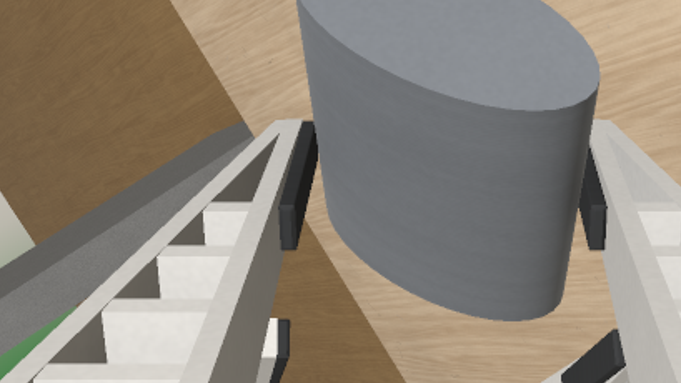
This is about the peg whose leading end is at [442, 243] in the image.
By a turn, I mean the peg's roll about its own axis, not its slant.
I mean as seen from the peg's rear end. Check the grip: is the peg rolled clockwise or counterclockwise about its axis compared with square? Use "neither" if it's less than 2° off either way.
Clockwise

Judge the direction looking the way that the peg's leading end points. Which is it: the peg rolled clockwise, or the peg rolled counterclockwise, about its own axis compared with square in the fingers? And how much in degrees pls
Clockwise, 30°

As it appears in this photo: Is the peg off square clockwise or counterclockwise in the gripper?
Clockwise

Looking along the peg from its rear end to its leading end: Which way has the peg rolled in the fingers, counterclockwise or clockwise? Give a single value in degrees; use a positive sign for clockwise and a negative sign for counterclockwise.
30
